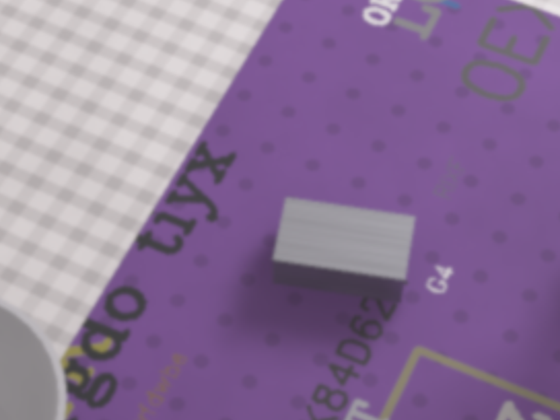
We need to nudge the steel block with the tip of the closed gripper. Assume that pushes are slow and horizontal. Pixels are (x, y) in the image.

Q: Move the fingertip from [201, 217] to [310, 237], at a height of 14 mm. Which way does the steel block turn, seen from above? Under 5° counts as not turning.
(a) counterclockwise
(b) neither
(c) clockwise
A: b
